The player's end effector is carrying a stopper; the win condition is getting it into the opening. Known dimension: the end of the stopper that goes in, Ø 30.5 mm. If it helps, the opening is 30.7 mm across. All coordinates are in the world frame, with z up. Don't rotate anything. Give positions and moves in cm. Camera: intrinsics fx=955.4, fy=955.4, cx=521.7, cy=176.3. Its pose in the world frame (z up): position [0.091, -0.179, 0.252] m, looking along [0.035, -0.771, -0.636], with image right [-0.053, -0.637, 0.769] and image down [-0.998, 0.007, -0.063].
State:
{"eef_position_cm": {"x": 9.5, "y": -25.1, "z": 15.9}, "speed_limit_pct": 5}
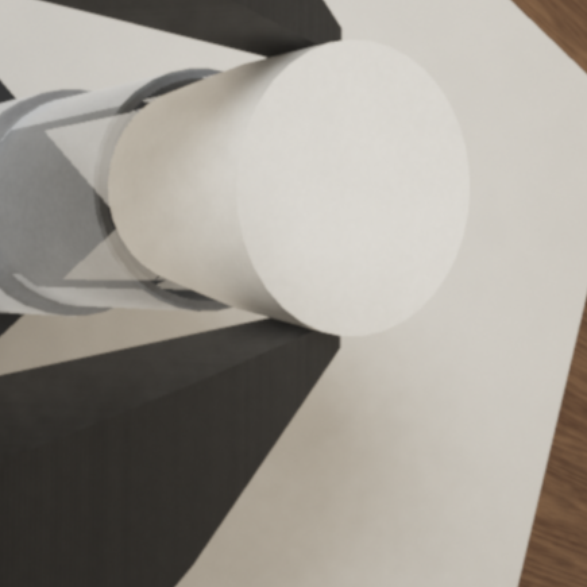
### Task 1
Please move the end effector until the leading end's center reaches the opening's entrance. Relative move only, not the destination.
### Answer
{"x": 0.0, "y": -0.4, "z": -0.3}
